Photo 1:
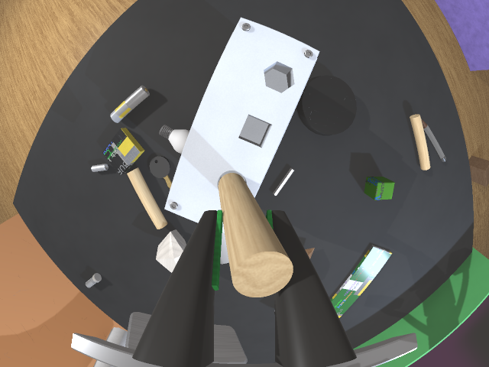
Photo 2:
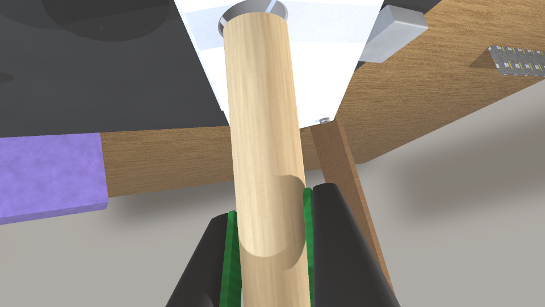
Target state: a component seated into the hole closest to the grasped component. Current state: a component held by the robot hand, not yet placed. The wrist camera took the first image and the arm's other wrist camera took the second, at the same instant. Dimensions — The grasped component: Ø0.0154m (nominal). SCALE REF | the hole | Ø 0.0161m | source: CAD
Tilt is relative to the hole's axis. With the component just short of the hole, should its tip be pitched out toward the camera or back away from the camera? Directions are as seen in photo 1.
Out toward the camera
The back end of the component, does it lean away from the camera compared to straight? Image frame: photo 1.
No
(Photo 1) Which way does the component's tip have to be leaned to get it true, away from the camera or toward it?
Toward
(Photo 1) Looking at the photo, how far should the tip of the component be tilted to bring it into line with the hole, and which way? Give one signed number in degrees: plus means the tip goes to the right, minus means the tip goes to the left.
9°
